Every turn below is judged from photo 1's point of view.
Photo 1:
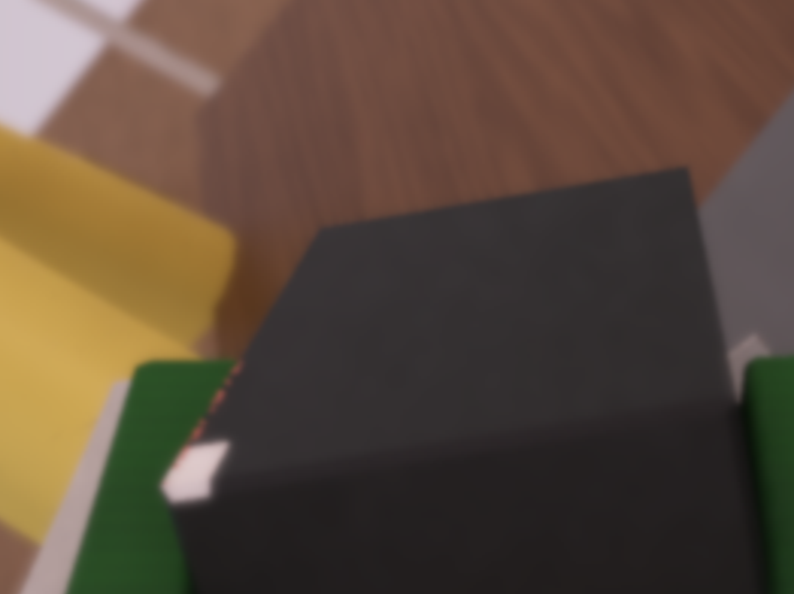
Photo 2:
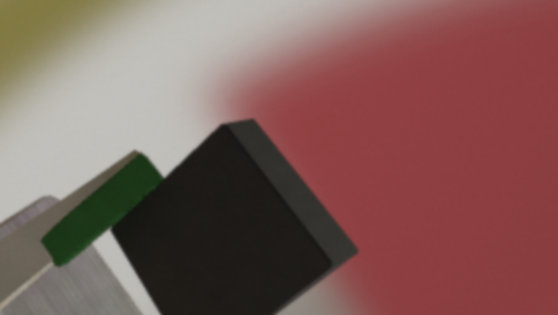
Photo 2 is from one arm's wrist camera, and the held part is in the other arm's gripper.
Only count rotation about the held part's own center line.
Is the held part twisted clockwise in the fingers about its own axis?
No
